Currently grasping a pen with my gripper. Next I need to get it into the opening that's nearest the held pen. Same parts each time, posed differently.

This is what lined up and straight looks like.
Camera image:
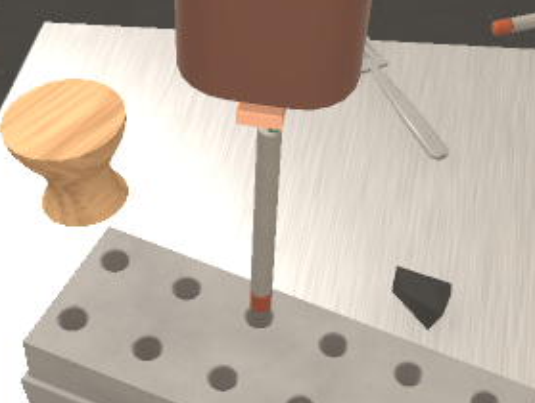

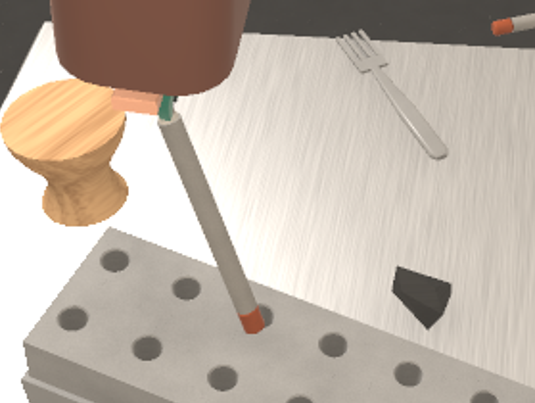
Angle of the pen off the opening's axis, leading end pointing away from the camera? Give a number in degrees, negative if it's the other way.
-13.9
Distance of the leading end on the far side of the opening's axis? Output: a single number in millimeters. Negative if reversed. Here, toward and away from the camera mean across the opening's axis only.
-8
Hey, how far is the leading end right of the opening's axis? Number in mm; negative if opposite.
-2
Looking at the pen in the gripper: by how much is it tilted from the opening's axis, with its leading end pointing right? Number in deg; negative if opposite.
19.4

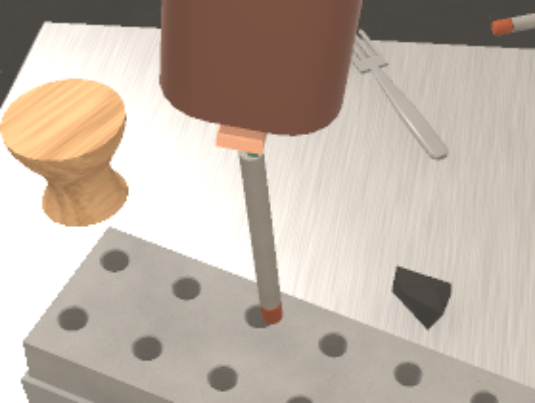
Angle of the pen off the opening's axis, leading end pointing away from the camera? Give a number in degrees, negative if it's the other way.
2.5
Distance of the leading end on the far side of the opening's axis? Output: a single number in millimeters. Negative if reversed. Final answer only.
-1
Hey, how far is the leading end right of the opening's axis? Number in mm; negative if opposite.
5
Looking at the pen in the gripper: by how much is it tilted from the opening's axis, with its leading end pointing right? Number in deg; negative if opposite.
6.1
